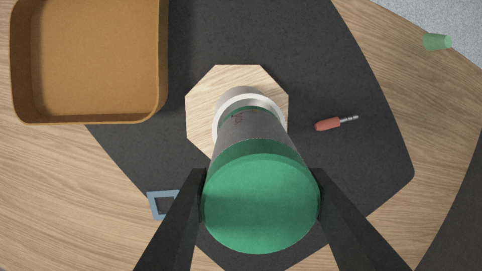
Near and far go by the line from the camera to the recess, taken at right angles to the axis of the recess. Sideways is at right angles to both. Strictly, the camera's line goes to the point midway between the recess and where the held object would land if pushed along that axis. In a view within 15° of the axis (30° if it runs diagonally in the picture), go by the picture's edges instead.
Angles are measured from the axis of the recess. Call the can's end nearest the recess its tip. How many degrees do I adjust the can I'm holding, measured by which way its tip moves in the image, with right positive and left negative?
-3.8°
